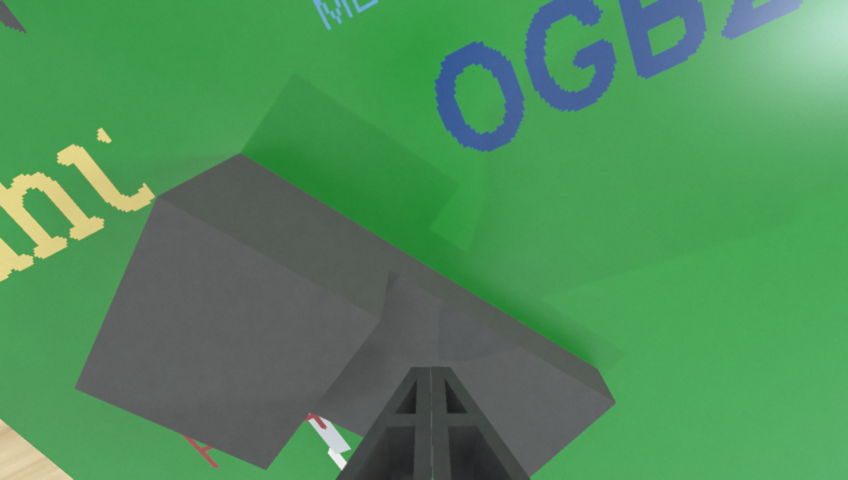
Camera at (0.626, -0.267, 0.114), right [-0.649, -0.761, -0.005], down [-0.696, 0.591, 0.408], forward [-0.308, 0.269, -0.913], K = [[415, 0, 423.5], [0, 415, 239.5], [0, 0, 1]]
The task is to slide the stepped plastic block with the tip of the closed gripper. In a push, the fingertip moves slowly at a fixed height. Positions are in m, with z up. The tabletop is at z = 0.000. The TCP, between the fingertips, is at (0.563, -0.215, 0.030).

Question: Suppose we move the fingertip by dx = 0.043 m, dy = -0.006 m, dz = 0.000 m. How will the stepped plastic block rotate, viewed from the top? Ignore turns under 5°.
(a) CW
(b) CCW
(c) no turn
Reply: b

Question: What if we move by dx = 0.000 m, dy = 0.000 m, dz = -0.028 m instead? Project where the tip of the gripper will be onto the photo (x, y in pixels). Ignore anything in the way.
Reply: (430, 327)

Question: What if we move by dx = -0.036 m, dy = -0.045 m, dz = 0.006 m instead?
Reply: (661, 404)

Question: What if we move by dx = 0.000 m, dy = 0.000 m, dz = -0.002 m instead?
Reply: (431, 386)
